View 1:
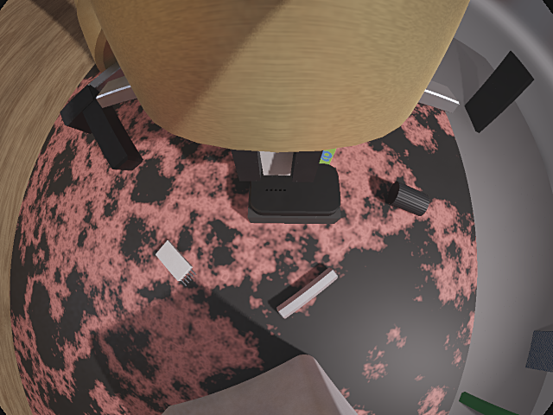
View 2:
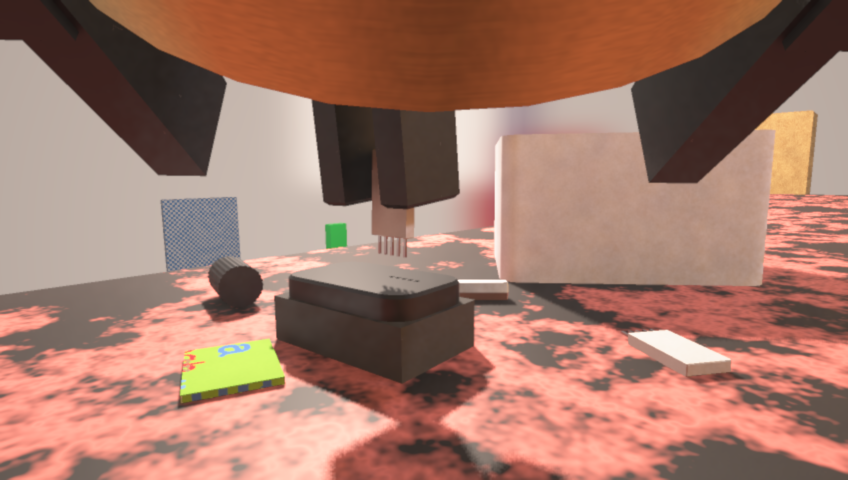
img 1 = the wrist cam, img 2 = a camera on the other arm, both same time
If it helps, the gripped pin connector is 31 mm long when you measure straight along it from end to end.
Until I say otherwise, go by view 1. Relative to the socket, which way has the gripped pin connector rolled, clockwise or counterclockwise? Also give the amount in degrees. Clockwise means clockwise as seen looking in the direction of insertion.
0 degrees

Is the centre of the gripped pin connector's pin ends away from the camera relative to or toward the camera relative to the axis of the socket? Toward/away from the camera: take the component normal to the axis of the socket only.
away

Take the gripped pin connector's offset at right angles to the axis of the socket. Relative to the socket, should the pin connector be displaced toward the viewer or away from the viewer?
Toward the viewer

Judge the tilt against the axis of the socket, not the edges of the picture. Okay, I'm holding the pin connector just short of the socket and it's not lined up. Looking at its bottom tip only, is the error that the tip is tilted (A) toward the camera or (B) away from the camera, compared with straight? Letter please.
B

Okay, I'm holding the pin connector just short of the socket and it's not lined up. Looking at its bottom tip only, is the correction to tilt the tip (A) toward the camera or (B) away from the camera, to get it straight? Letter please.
A

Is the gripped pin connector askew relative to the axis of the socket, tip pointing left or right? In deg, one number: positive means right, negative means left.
1
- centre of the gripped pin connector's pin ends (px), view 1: [277, 176]
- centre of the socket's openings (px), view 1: [275, 189]
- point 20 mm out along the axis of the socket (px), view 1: [275, 173]
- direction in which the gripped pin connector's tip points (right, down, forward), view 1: [0.01, 0.26, 0.97]
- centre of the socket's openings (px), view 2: [404, 278]
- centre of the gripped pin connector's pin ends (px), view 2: [391, 255]
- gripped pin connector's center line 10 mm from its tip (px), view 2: [392, 221]
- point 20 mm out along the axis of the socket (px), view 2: [402, 213]
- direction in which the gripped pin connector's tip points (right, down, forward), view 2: [-0.03, 0.99, 0.11]
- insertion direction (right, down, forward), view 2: [0.01, 0.99, 0.14]
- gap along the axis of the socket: 7.8 mm
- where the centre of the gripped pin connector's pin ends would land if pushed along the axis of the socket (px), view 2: [392, 281]
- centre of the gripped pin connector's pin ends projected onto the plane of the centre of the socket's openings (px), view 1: [276, 182]
